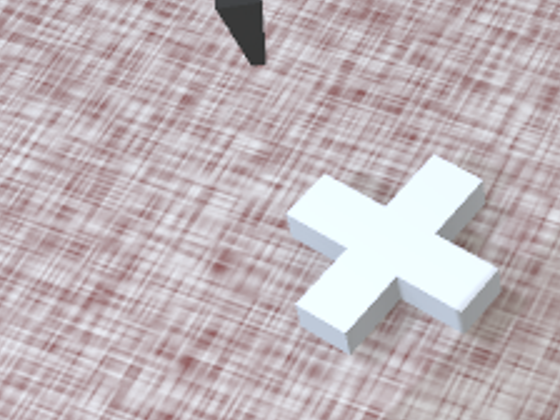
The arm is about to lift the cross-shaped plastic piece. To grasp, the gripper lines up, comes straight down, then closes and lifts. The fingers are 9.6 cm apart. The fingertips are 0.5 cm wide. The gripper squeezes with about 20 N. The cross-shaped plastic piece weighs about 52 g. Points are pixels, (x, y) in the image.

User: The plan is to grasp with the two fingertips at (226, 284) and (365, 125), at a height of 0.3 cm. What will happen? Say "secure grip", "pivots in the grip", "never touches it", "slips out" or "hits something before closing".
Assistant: never touches it
